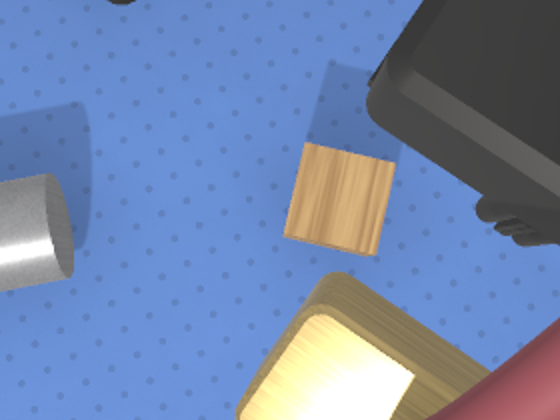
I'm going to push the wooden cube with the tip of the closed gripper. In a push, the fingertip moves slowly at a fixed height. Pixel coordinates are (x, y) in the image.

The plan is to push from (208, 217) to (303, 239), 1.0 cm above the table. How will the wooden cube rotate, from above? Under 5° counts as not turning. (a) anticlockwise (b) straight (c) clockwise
a
